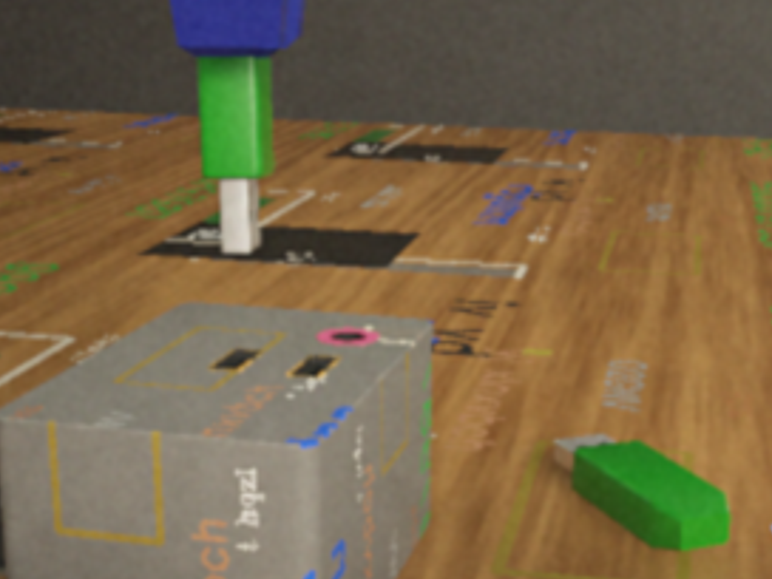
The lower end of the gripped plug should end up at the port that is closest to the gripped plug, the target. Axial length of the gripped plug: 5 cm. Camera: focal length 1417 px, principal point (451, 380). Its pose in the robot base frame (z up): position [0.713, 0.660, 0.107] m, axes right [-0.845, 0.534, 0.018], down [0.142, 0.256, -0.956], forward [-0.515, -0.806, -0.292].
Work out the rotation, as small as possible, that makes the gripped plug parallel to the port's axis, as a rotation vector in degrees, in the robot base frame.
[-6, 2, 0]
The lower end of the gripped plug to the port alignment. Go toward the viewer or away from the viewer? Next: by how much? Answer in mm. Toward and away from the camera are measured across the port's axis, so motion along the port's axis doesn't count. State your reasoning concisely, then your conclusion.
Bottom at (241, 249), port at (236, 359)
Gap along the axis ≈ 18.2 mm
Pushed straight in, it lands at (244, 353)
Its miss has a component of 5.7 px away from the viewer
Scale that way ≈ 1.63 px/mm
Offset = 5.7 / 1.63 = 3.5 mm
Answer: Toward, 3.5 mm
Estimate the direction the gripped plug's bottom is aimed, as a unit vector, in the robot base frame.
[0.04, 0.10, -0.99]
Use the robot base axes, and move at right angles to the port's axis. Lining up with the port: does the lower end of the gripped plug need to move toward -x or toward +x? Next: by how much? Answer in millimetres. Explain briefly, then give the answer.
Move to the right ≈ -1.3 mm, along [-0.92, 0.40, 0.00]
Move away from the viewer ≈ -3.5 mm, along [-0.40, -0.92, 0.00]
x: -1.3 × -0.92 + -3.5 × -0.4 = 2.6 mm
Answer: +x, 2.6 mm
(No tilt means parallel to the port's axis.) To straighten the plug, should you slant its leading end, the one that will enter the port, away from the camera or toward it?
away
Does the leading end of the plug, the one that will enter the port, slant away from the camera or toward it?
toward
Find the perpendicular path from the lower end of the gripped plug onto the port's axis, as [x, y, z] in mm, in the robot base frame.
[2.6, 2.7, 0.0]
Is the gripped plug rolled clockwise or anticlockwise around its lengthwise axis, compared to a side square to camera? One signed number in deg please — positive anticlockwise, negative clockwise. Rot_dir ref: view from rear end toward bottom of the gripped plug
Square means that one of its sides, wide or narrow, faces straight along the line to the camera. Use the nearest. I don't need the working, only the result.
-9
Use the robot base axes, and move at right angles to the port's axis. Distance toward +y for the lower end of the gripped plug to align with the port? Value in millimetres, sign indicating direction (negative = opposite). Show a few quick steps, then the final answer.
Move to the right ≈ -1.3 mm, along [-0.92, 0.40, 0.00]
Move away from the viewer ≈ -3.5 mm, along [-0.40, -0.92, 0.00]
y: -1.3 × 0.4 + -3.5 × -0.92 = 2.7 mm
Answer: 2.7
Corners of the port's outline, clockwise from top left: (209, 368), (236, 349), (262, 351), (237, 371)
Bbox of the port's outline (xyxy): [209, 349, 262, 371]
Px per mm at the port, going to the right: 6.0
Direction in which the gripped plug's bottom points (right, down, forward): [0.01, 0.98, 0.19]
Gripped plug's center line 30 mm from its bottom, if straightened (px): (236, 65)
